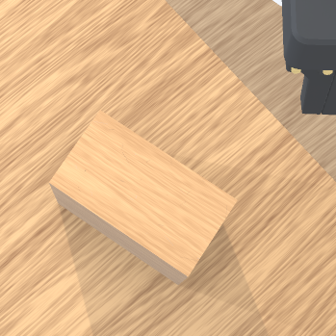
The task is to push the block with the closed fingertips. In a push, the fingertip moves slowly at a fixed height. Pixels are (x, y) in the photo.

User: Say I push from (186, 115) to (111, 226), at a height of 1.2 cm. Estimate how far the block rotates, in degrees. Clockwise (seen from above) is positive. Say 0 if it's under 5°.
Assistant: -43
